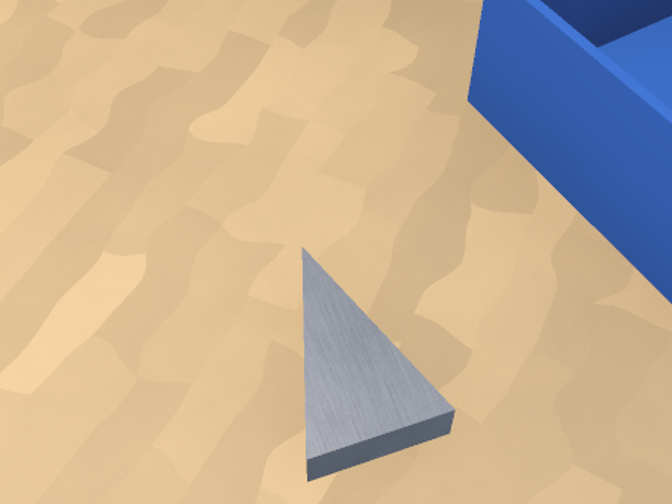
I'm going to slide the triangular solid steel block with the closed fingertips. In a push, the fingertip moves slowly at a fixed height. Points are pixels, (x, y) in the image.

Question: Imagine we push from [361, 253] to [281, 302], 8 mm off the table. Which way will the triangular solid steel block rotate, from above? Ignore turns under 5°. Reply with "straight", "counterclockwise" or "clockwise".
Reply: counterclockwise
